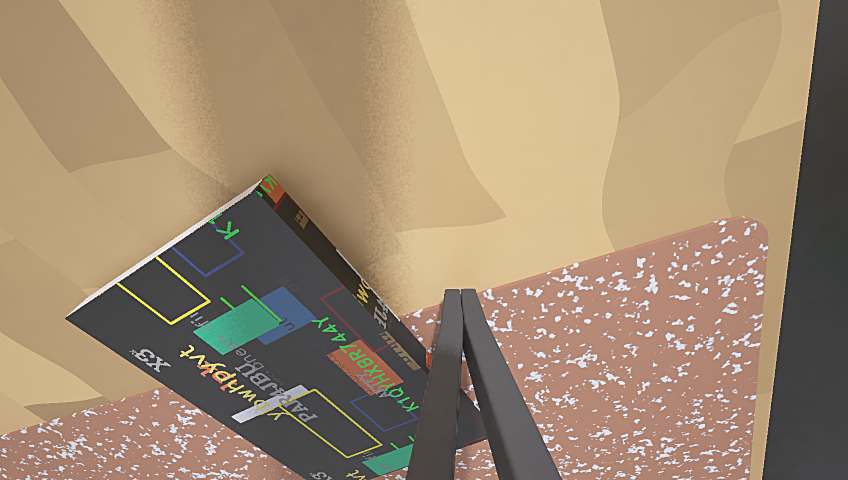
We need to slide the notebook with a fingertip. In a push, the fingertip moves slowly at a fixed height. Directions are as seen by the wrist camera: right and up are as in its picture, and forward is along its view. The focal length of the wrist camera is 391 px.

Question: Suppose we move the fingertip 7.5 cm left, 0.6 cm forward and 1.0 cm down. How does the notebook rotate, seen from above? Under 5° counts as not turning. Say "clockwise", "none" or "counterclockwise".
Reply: counterclockwise
